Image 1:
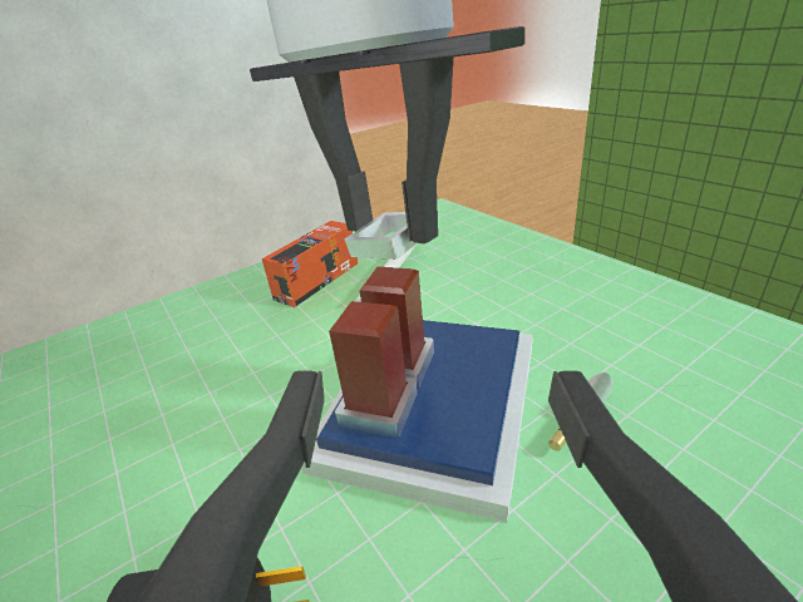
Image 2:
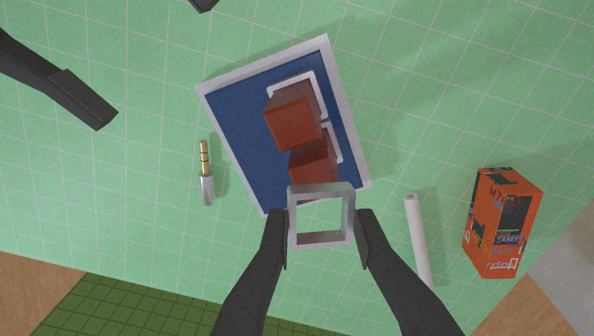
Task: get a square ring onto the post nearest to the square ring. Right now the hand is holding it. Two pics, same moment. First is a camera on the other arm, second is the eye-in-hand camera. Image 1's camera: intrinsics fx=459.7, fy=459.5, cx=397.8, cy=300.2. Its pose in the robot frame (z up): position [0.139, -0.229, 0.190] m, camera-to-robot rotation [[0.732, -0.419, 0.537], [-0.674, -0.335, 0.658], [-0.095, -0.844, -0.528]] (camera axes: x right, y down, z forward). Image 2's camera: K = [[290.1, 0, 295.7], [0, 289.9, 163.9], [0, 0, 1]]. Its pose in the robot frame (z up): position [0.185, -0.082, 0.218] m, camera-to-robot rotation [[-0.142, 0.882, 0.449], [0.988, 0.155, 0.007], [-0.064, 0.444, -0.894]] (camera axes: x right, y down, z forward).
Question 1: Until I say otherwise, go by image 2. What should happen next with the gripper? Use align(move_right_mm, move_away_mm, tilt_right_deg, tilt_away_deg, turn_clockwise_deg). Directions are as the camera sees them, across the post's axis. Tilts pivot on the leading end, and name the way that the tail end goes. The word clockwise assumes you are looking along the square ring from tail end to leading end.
align(-1.9, -7.9, -12, 4, -21)
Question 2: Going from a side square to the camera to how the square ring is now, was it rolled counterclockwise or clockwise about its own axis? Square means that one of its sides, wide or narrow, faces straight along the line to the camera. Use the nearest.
clockwise
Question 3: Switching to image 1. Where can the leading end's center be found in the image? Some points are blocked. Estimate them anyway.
(393, 243)
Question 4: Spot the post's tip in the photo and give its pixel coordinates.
(389, 276)
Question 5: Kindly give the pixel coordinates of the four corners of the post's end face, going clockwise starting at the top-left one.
(377, 266), (413, 268), (401, 288), (364, 285)
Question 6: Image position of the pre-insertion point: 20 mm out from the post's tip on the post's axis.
(384, 240)
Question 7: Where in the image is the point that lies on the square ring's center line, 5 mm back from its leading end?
(389, 234)
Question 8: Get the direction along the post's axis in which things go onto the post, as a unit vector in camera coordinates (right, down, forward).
[0.10, 0.84, 0.53]
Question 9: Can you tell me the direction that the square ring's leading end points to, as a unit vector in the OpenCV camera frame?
[0.30, 0.84, 0.45]
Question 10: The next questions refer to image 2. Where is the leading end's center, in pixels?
(318, 211)
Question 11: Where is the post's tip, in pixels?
(314, 183)
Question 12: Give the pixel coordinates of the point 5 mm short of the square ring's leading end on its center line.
(320, 216)
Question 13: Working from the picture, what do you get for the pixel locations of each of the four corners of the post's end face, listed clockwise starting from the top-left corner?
(291, 173), (326, 163), (337, 193), (303, 202)
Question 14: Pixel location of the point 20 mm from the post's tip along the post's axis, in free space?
(314, 204)
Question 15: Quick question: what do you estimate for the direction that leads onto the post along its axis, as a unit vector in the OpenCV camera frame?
[0.06, -0.44, 0.89]
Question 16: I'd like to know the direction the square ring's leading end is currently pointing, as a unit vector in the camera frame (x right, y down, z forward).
[-0.14, -0.37, 0.92]
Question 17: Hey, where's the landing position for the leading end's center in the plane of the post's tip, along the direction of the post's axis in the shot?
(318, 195)
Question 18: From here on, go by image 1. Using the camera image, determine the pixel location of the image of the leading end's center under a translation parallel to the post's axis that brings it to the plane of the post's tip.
(395, 269)
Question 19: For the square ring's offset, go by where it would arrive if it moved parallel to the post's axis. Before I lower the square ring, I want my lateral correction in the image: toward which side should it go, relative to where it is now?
The left.
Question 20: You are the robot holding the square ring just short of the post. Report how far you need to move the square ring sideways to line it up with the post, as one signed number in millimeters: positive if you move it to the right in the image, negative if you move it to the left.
-3.8 mm
